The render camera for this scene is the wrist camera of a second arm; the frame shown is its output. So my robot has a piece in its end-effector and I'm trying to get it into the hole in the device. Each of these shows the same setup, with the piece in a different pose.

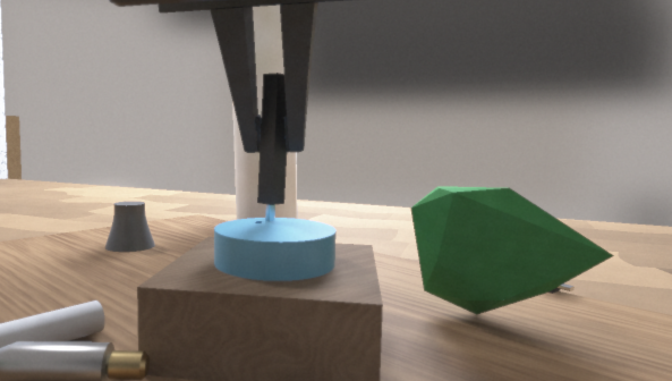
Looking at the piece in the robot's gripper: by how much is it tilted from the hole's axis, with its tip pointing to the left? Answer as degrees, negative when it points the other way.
+2

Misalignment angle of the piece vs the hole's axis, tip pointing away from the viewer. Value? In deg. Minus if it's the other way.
-1

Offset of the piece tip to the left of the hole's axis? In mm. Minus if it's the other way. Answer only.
-5.4
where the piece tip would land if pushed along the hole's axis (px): (270, 221)
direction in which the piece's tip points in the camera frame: [-0.05, 1.00, 0.09]
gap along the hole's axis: 0.2 mm

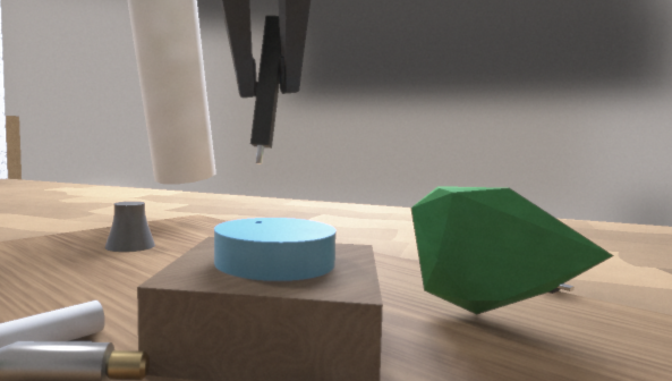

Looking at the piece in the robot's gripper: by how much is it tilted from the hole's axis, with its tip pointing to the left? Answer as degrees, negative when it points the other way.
+6

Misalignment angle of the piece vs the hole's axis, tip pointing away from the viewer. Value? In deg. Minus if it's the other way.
-8

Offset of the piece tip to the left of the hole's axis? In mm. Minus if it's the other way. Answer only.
+0.1
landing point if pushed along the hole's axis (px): (258, 222)
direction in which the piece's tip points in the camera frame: [-0.12, 0.99, -0.05]
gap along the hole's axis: 27.7 mm

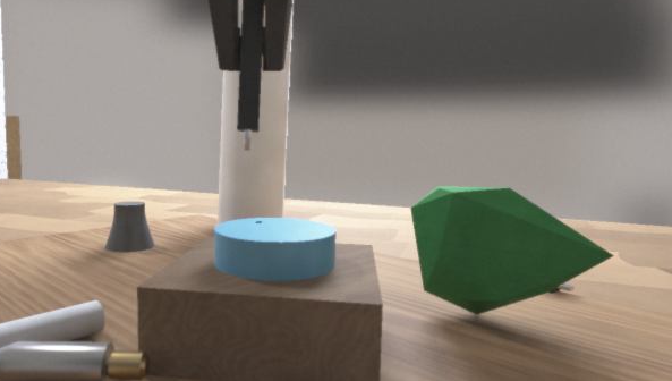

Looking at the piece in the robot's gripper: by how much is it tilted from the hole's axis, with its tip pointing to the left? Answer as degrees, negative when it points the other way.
+2

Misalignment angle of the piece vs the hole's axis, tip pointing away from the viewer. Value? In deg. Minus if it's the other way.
-5

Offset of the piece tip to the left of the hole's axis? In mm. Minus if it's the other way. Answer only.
+5.4
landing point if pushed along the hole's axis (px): (246, 232)
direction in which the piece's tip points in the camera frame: [-0.05, 1.00, 0.01]
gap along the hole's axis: 34.7 mm

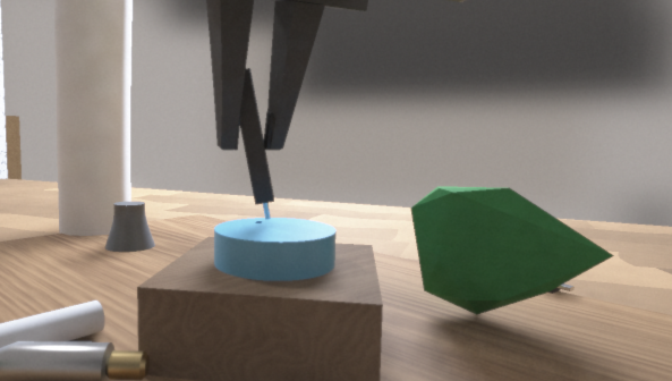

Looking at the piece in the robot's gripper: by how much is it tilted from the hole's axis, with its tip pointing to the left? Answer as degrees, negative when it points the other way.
-11

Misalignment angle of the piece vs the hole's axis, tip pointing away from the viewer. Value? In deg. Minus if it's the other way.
+4

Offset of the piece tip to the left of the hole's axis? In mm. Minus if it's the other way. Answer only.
-4.4
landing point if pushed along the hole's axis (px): (268, 222)
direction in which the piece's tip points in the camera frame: [0.18, 0.97, 0.17]
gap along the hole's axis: 2.2 mm

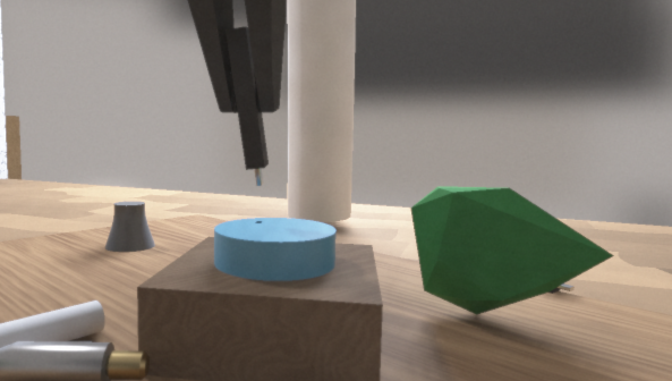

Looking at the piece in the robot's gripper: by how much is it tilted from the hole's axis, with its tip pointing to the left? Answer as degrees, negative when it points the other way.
-8

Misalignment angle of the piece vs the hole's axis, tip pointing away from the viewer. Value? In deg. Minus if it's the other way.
+6

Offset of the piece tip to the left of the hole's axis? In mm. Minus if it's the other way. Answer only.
-0.4
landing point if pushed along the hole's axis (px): (259, 224)
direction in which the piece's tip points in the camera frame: [0.13, 0.97, 0.20]
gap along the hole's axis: 18.5 mm

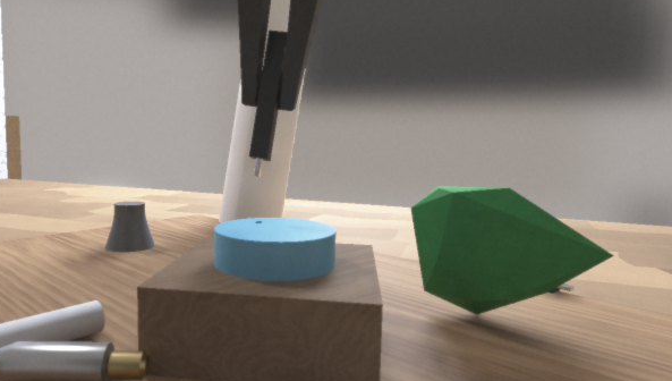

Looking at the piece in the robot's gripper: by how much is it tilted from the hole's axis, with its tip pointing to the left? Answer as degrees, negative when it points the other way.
+8

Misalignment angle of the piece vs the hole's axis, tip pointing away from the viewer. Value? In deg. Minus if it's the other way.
-8

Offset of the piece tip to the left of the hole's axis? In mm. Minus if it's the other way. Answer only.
+1.0
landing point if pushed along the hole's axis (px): (256, 221)
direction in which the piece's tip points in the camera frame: [-0.16, 0.99, -0.05]
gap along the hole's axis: 21.6 mm

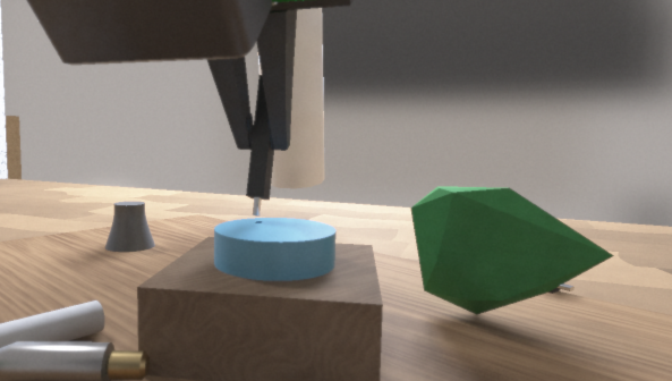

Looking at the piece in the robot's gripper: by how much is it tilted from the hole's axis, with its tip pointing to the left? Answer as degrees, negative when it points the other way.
+5

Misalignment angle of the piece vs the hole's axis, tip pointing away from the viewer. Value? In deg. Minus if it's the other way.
-15

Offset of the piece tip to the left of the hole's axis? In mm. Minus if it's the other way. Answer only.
+1.3
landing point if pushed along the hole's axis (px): (255, 221)
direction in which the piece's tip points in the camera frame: [-0.10, 0.98, -0.17]
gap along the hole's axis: 2.9 mm

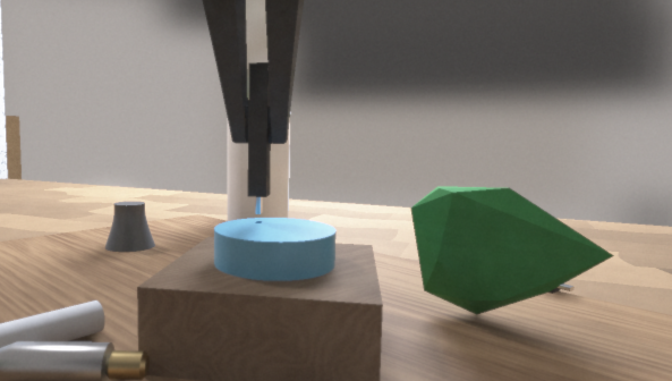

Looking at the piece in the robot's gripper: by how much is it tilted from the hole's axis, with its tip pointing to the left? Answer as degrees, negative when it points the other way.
0

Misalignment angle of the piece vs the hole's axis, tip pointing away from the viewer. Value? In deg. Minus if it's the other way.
0

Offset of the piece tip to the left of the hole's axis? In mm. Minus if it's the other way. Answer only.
0.0
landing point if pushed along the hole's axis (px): (258, 222)
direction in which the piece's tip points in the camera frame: [-0.01, 1.00, 0.10]
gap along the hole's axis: 4.3 mm
